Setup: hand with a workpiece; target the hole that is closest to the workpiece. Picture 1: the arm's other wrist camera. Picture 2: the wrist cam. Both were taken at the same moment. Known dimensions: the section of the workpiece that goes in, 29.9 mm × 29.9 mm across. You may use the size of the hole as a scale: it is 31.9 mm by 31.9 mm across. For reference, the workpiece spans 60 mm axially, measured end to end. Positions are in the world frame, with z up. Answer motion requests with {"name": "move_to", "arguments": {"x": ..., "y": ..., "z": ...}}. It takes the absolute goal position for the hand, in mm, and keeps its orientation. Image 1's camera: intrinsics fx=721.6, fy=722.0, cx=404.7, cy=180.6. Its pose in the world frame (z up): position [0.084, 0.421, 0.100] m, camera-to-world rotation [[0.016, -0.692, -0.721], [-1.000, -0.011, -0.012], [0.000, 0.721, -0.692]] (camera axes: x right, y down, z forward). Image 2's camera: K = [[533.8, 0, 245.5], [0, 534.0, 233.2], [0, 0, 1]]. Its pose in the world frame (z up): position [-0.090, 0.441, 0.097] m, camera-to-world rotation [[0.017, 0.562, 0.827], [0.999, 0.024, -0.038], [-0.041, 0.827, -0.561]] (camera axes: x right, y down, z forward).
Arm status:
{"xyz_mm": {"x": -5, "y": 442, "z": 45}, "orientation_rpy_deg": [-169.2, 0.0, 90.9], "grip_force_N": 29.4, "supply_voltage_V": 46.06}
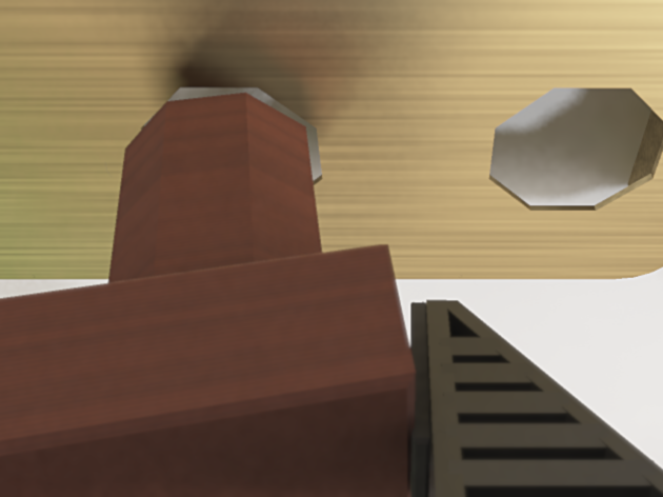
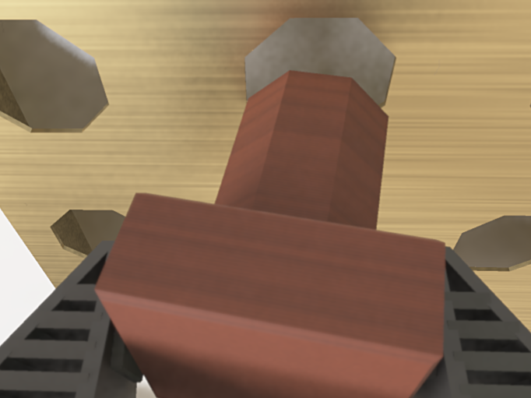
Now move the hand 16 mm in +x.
{"name": "move_to", "arguments": {"x": 11, "y": 442, "z": 45}}
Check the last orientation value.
[-169.2, 0.0, 90.9]
